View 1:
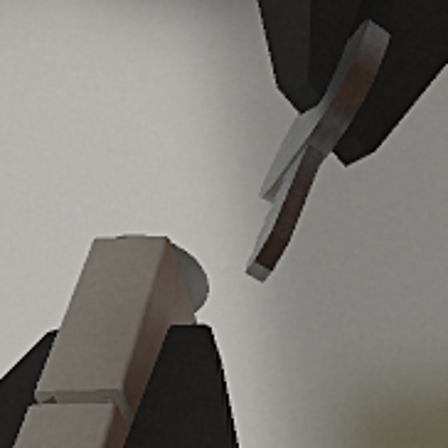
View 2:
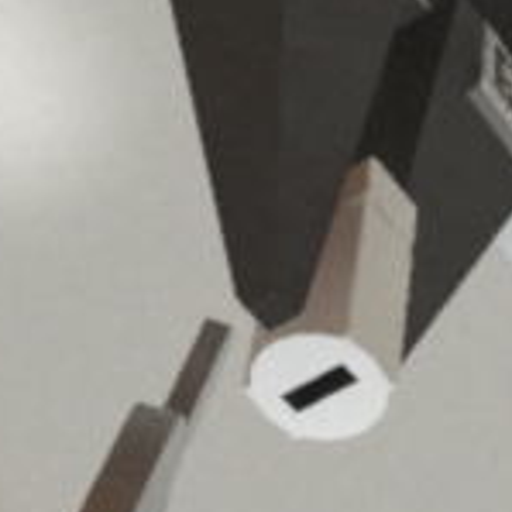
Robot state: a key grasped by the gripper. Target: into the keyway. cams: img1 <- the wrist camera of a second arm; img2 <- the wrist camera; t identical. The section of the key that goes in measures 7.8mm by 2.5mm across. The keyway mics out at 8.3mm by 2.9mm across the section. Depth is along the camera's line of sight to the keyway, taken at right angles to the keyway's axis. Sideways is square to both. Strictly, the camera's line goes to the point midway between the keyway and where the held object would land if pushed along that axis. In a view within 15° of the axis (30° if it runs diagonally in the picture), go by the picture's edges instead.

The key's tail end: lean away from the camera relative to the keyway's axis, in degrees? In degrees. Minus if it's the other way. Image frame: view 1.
0
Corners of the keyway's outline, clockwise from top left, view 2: (278, 395), (342, 361), (360, 380), (297, 414)
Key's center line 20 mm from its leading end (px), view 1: (298, 176)
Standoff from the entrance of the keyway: 3 mm
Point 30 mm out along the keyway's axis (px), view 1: (196, 128)

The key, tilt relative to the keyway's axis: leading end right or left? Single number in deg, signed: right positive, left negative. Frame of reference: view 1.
-7

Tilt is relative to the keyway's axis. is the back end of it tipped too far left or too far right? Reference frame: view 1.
right
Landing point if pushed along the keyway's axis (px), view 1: (254, 289)
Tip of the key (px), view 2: (219, 335)
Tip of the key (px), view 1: (258, 272)
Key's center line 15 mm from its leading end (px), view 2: (175, 430)
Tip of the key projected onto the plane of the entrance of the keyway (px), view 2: (224, 316)

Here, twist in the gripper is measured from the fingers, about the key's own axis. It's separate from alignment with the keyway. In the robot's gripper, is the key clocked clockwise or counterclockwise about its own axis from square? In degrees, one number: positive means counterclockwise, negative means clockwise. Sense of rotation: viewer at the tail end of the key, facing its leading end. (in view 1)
-24
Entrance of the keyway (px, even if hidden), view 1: (147, 280)

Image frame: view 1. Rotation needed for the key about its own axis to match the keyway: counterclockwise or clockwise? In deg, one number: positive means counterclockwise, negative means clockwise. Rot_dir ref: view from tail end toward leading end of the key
-38

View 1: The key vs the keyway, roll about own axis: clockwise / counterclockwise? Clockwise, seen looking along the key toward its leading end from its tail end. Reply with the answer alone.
Counterclockwise
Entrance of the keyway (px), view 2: (319, 388)

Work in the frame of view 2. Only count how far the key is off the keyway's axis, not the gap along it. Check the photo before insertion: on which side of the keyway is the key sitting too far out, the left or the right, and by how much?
The left, 10 mm
